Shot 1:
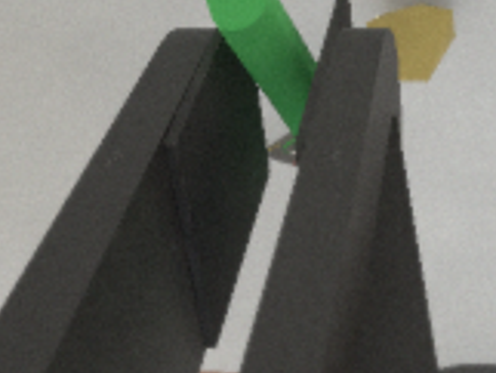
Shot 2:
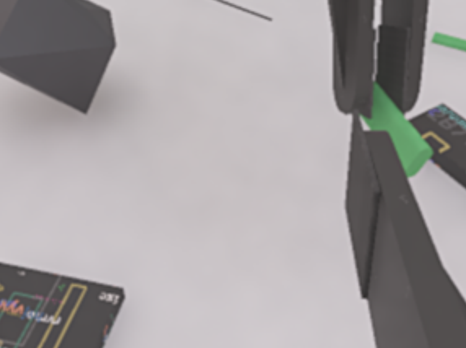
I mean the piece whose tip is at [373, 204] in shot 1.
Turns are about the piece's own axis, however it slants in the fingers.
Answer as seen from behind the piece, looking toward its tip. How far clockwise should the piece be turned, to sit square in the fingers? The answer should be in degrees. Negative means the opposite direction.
23
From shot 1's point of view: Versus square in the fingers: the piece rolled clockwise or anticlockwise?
anticlockwise
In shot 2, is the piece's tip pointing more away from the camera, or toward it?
toward
